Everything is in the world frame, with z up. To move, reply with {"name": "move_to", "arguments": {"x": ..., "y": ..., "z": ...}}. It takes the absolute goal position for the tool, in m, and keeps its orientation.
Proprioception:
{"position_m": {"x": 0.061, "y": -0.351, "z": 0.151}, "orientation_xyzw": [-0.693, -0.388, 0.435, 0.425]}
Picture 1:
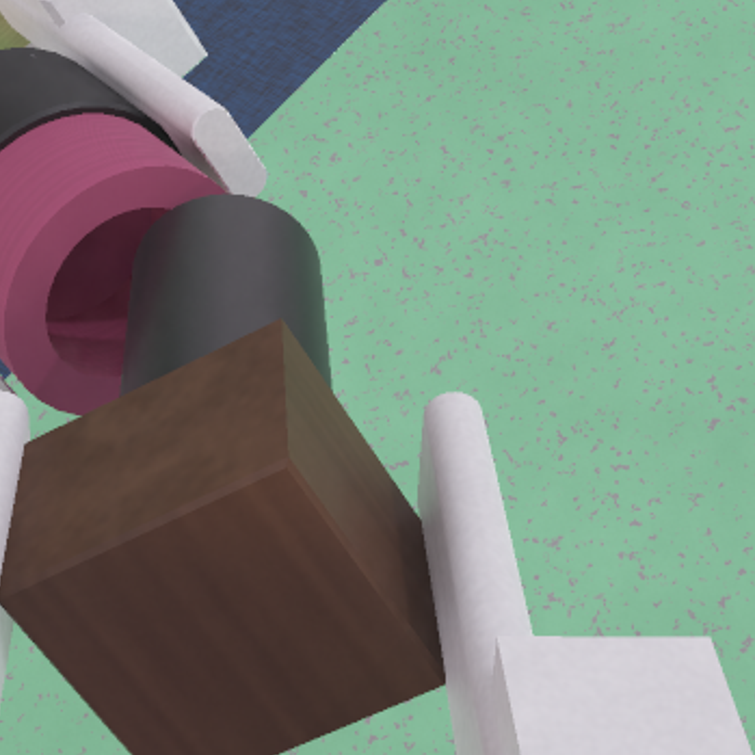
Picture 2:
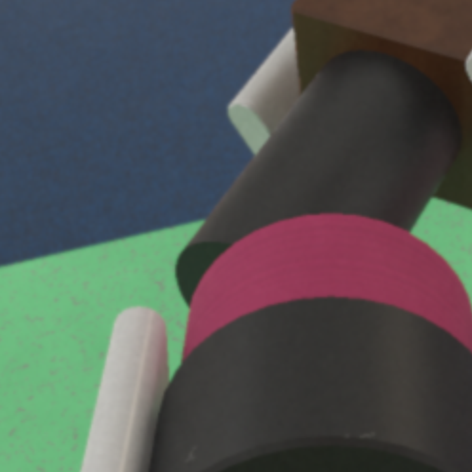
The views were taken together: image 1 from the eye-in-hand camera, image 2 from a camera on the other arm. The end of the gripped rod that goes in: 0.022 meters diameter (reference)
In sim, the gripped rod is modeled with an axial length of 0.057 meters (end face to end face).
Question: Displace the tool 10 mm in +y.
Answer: {"name": "move_to", "arguments": {"x": 0.061, "y": -0.341, "z": 0.151}}
